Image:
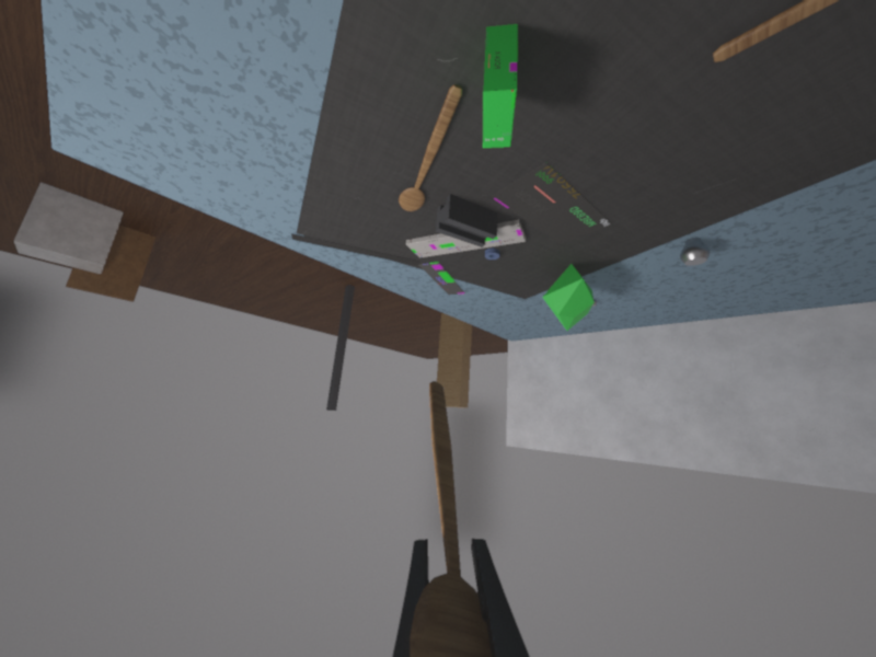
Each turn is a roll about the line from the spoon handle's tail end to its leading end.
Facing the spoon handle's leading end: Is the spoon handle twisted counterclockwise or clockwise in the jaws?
Counterclockwise
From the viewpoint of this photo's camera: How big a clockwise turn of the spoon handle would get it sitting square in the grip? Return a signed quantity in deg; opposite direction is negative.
-26
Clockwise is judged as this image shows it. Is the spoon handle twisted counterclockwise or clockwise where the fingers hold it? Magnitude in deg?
Clockwise, 26°
